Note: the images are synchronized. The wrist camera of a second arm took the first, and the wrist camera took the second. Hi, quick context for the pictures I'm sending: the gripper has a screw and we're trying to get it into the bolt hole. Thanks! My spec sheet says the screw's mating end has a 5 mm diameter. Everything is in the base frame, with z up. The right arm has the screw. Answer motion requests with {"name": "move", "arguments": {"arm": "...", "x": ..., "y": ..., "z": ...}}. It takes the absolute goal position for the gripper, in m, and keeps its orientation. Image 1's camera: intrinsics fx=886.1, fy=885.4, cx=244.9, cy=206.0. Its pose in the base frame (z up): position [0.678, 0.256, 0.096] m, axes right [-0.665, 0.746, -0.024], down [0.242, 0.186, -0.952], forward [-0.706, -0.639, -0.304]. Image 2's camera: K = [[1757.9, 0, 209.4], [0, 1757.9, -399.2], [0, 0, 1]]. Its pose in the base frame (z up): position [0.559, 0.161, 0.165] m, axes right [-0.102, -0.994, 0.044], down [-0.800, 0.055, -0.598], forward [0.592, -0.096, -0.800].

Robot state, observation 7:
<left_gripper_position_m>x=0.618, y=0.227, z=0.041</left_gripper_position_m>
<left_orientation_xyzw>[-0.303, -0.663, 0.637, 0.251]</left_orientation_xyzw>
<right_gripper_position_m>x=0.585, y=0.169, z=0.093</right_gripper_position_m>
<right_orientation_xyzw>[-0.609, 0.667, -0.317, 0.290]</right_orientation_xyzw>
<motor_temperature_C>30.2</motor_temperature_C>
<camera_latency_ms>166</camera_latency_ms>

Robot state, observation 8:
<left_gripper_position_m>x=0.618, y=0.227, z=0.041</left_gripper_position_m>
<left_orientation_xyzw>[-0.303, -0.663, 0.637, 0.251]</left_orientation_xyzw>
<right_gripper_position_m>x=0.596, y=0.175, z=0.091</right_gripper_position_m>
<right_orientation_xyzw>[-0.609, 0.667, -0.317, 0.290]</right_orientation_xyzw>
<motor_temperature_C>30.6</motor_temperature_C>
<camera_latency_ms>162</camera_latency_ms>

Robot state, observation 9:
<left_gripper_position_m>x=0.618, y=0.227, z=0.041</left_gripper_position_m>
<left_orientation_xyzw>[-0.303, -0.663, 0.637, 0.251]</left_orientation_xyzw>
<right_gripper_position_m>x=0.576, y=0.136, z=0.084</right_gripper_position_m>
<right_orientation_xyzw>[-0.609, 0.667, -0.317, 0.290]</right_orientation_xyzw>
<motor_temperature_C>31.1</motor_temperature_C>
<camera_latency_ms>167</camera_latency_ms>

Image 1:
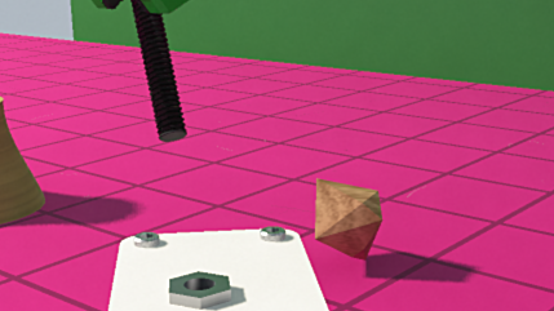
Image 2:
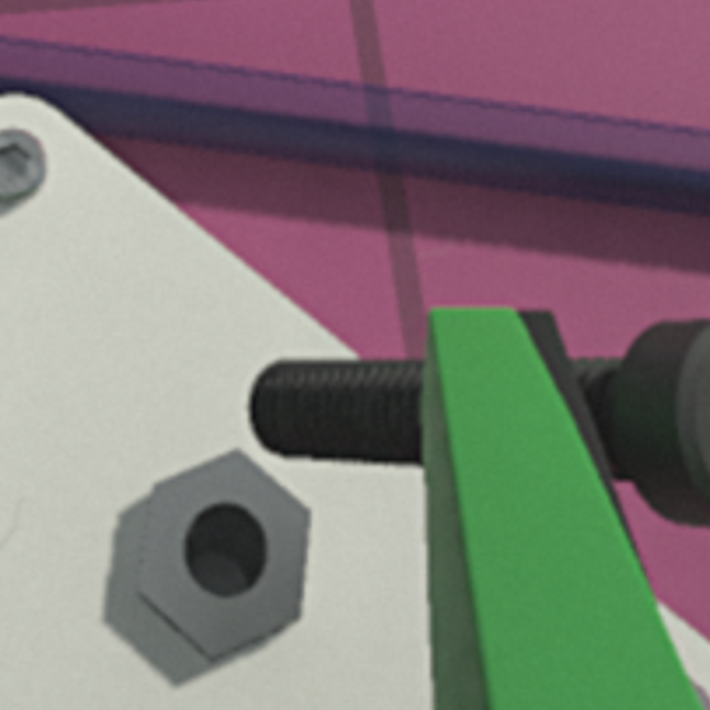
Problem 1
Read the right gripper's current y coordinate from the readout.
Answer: 0.136

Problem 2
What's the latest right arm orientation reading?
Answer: [-0.609, 0.667, -0.317, 0.290]

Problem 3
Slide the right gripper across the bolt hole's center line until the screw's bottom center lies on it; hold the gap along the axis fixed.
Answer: {"name": "move", "arguments": {"arm": "right", "x": 0.573, "y": 0.138, "z": 0.084}}
